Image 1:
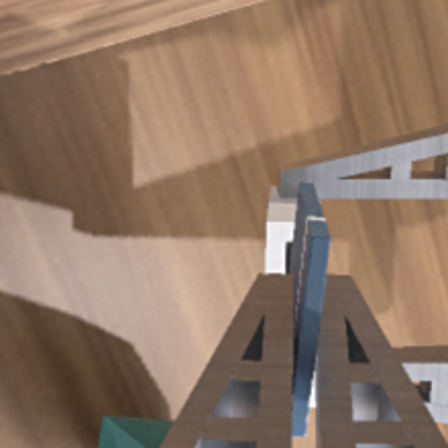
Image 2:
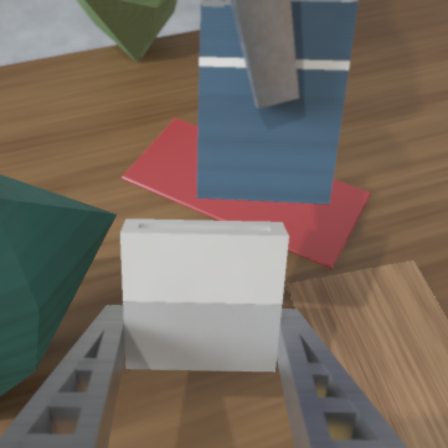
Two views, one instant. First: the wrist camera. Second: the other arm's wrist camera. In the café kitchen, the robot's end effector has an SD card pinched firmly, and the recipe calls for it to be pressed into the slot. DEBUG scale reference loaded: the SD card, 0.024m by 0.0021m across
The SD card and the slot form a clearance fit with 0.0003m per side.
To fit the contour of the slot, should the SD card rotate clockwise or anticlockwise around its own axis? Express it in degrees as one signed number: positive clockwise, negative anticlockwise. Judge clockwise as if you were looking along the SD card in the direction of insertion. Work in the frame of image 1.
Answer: -5
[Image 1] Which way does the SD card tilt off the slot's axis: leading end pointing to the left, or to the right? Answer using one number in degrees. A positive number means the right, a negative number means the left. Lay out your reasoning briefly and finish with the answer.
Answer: Leading end at (297, 263)
30 mm back along its center line: (307, 334)
If it were straight, that would be at (297, 334)
The difference has a component of 10.0 px to the right
At about 8.79 px/mm, that's 10.0 / 8.79 = 1.1 mm
Its tail end leans asin(1.1 / 30) = 2° that way, so its leading end points to the left
Answer: -2
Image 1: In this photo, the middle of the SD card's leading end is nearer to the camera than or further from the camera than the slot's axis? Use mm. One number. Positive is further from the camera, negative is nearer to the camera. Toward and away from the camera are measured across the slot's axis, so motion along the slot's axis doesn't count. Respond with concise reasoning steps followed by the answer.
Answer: Image 1: leading end at (297, 263), slot at (292, 317)
Image 2: leading end at (262, 200), slot at (204, 227)
Let g be the gap along the axis, d the offset away from image 1's camera, and s the offset to the right in image 1
s ≈ 0.6 mm
In image 1 it looks -8.0 mm out along the axis: 0.33 g + 0.94 d - 0.01 s = -8.0
In image 2 it looks 5.2 mm out along the axis: 0.95 g - 0.01 d - 0.3 s = 5.2
Solving: g = 5.6 mm, d = -10.5 mm
Answer: -10.5
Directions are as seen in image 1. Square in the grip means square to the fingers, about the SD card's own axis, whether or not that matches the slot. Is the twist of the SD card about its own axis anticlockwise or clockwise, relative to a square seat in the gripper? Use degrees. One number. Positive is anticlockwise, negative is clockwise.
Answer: -5
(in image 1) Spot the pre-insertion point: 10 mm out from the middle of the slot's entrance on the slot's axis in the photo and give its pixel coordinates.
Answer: (292, 340)
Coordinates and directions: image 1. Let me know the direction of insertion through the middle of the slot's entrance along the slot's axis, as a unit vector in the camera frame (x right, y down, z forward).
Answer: [0.04, -0.30, 0.95]
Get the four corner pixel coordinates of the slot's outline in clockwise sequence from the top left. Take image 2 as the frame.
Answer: (139, 223), (269, 226), (270, 230), (138, 227)
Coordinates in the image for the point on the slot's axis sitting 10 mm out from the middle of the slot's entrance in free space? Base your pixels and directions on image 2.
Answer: (205, 173)
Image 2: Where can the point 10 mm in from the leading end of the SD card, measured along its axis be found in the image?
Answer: (266, 144)
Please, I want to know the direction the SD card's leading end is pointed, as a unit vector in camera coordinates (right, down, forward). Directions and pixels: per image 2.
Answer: [-0.02, 0.89, 0.46]
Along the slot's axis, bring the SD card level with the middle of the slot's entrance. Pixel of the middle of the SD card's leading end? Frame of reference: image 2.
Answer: (260, 228)
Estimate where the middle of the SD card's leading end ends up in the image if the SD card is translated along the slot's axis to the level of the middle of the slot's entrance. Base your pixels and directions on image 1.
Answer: (296, 253)
